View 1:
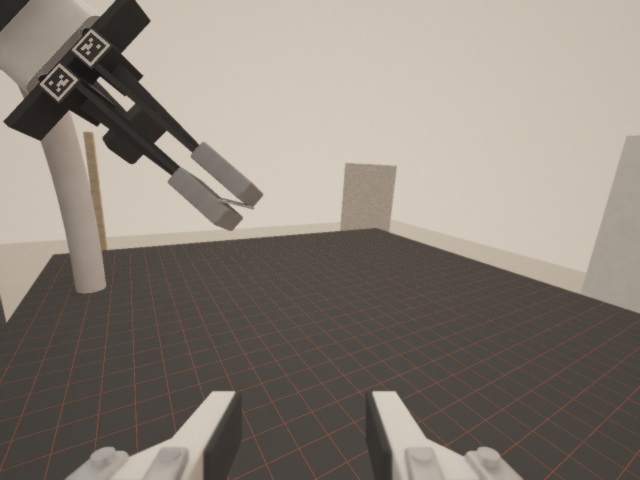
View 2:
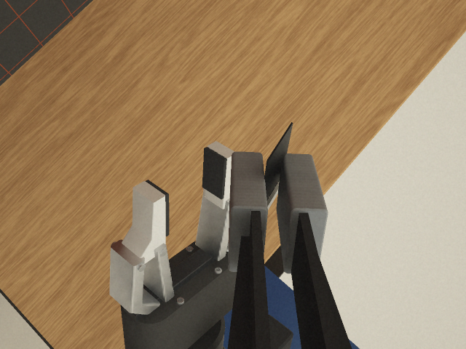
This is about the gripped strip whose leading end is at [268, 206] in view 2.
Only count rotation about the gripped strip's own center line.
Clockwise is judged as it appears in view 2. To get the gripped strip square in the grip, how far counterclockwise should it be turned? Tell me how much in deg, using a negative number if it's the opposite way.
27
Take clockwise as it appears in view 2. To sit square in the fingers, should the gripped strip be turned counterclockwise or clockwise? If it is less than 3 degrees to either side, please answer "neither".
Counterclockwise
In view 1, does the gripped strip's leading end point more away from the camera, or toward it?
Toward
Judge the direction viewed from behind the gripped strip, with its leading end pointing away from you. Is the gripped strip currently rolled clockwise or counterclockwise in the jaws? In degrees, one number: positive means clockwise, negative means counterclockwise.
27
